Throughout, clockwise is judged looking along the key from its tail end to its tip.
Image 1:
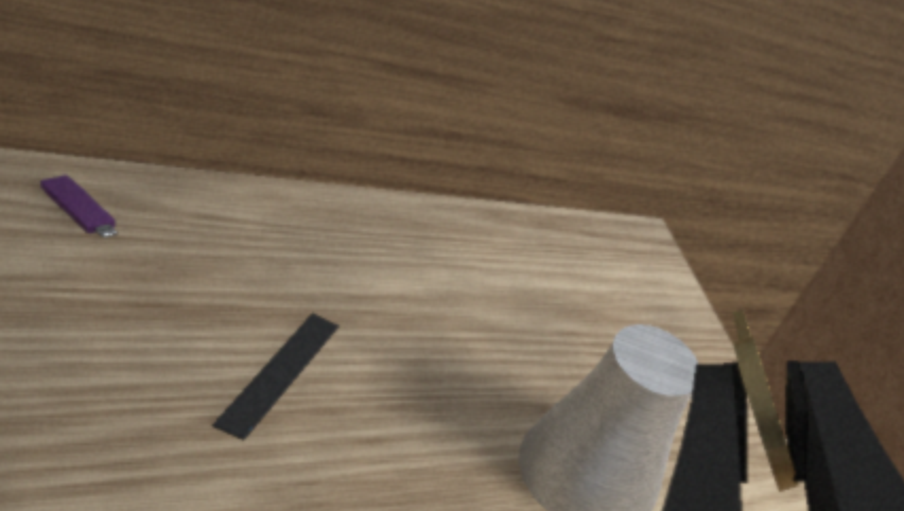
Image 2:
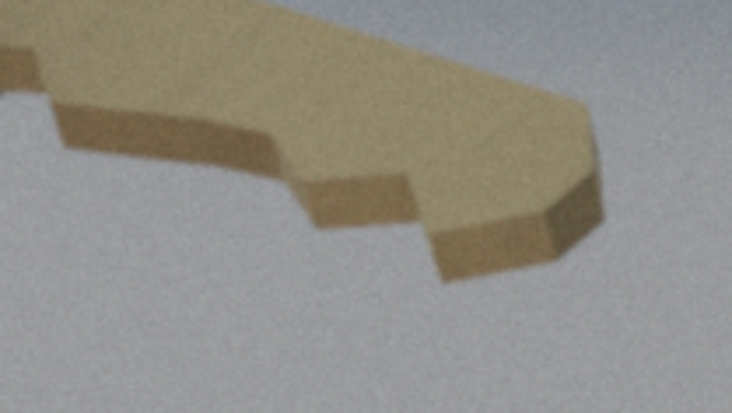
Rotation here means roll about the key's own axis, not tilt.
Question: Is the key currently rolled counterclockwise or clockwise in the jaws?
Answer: counterclockwise

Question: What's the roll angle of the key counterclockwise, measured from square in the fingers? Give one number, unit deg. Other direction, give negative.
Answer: +16.5

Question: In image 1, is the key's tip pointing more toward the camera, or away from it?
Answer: away

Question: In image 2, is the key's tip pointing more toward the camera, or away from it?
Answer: toward
